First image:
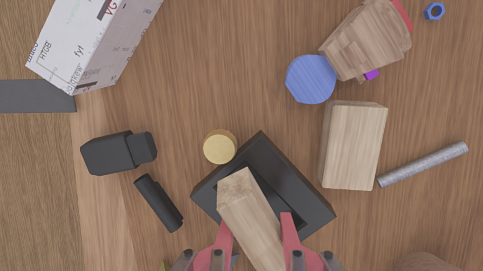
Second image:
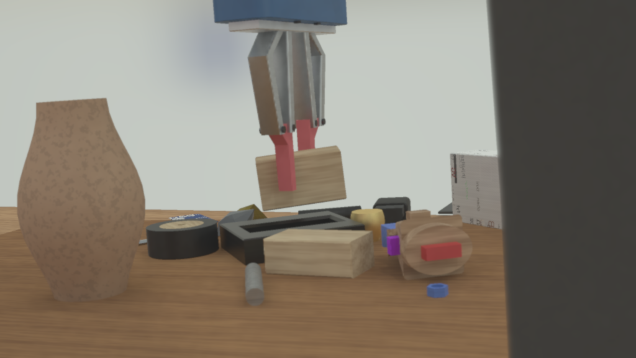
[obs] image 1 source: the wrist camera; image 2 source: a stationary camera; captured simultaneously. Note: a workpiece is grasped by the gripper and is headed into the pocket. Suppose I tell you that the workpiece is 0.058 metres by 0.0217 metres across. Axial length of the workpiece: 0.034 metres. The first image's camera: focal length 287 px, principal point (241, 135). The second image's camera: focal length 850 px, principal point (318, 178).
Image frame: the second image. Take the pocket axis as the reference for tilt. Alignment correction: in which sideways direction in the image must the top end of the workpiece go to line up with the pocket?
Right
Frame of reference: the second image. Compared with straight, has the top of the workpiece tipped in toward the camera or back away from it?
It has tipped 4.9 degrees in toward the camera.
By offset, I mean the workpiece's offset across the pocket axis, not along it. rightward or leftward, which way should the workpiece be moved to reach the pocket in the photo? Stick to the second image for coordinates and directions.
leftward
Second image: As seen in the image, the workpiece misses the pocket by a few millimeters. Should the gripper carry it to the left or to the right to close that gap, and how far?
To the left, 9 mm
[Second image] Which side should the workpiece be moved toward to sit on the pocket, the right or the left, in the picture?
left
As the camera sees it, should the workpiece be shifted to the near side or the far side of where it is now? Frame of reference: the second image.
the near side
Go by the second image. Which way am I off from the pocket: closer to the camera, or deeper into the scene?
Deeper into the scene.
